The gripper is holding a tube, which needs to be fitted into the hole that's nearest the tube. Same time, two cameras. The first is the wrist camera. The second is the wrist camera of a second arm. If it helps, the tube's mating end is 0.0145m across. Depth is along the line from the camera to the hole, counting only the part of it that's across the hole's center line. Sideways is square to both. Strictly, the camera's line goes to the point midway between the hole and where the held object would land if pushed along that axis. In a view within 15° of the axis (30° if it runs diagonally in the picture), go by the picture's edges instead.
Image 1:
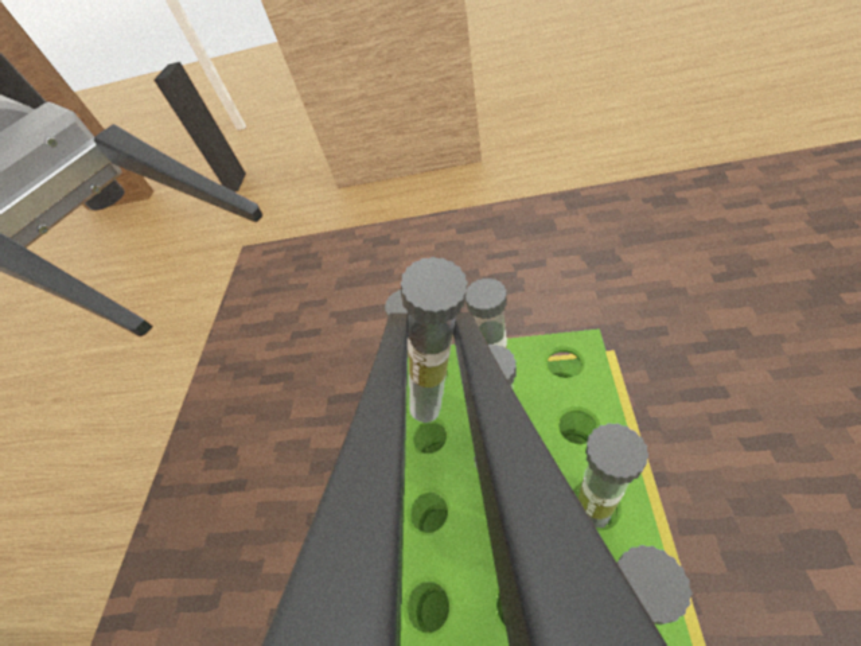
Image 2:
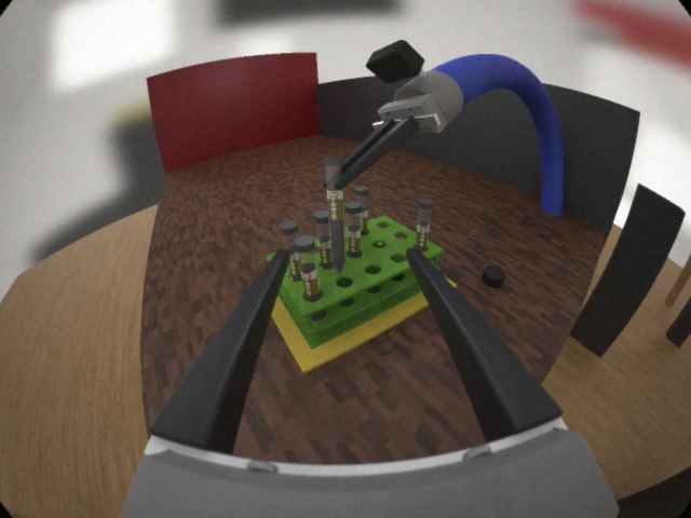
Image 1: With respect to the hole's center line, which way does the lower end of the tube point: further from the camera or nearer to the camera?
Further

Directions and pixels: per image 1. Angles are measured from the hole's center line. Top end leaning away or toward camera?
toward

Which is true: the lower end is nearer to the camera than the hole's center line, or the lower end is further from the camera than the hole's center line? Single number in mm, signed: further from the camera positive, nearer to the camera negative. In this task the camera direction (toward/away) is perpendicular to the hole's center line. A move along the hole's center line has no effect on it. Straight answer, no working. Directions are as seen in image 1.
4.7

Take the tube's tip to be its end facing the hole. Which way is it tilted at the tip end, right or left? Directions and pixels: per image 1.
left
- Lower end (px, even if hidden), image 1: [424, 416]
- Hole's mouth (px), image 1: [429, 435]
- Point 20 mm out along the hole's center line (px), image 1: [421, 418]
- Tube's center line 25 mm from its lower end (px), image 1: [425, 398]
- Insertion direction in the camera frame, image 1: [0.20, 0.60, 0.77]
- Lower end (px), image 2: [339, 273]
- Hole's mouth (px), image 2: [344, 281]
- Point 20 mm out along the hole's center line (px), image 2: [343, 265]
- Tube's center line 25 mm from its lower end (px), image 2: [338, 249]
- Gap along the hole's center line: 12.1 mm
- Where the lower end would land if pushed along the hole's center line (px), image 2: [340, 282]
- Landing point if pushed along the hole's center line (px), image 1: [428, 426]
